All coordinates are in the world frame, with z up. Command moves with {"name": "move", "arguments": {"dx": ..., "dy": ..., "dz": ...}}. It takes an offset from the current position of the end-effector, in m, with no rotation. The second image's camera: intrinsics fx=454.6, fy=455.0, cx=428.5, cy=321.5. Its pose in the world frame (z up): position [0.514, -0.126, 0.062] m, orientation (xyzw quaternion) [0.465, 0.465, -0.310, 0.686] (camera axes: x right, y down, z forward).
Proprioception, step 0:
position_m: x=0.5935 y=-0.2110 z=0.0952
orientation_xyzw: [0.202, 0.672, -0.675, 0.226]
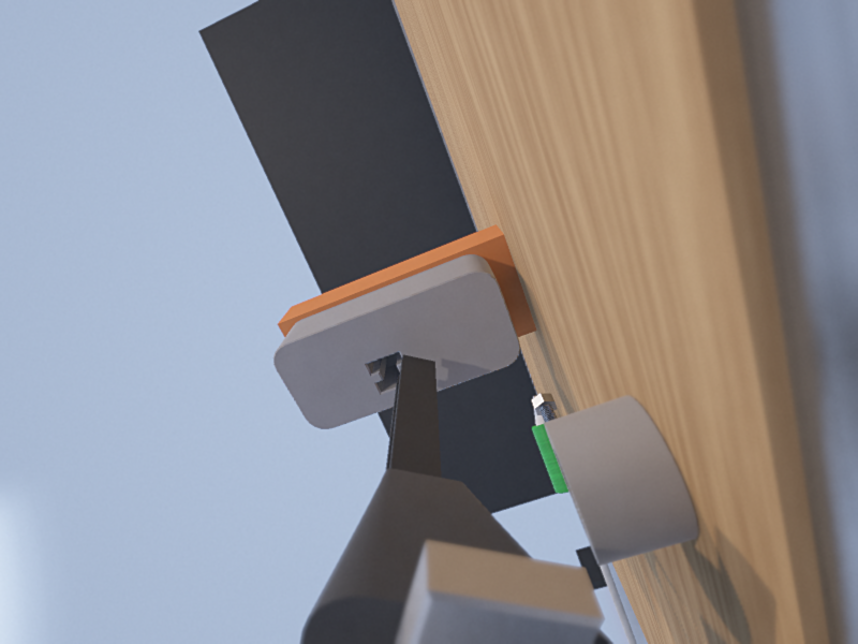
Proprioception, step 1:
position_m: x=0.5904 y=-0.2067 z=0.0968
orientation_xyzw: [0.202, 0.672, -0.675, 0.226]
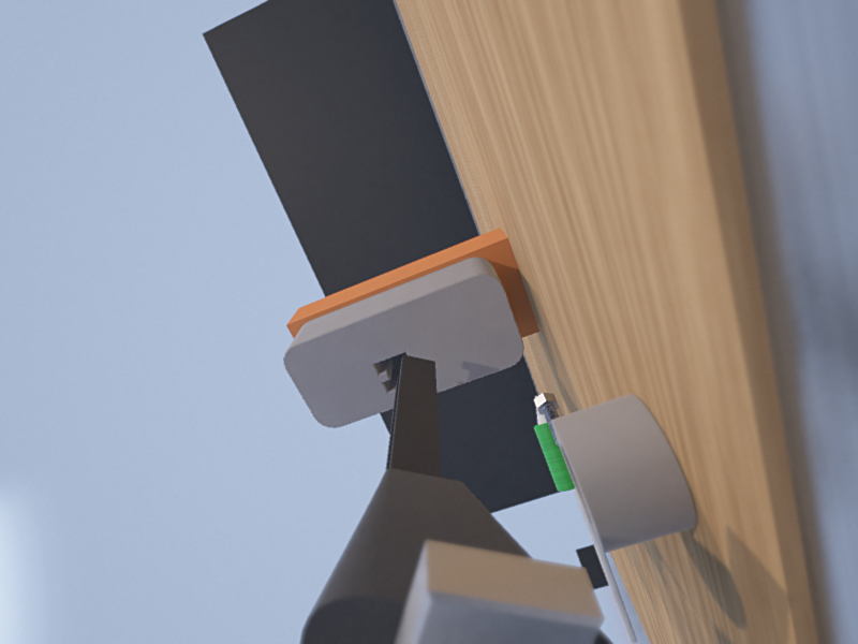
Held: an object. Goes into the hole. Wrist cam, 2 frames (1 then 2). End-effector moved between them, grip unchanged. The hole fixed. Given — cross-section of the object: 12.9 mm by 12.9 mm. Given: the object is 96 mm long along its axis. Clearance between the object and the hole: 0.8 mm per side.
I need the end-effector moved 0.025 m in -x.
{"name": "move", "arguments": {"dx": -0.0250, "dy": 0.0000, "dz": 0.0000}}
